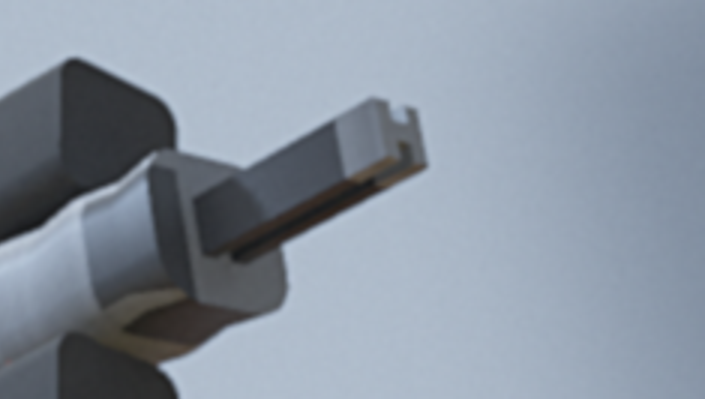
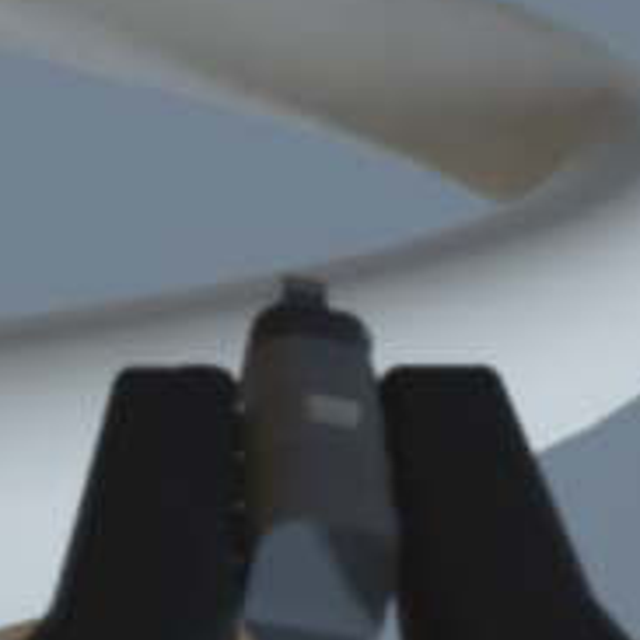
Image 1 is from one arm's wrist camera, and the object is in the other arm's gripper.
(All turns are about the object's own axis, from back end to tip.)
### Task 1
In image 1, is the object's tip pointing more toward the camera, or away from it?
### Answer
Toward
